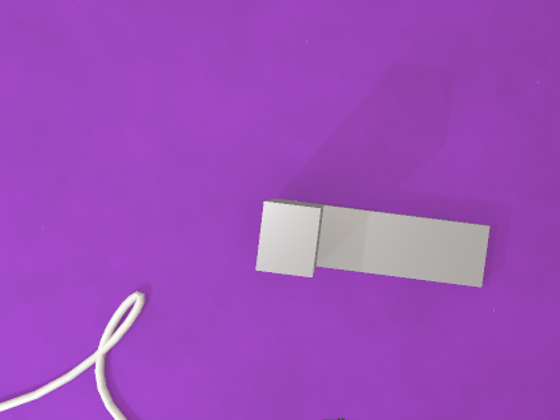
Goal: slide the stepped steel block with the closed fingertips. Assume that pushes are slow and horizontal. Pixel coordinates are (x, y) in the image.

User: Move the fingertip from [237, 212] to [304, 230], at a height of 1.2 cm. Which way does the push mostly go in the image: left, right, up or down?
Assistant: right

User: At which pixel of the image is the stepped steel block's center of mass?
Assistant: [335, 239]

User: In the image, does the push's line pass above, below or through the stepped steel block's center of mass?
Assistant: Through it

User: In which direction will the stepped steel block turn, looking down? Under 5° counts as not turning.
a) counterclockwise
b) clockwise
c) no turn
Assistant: c
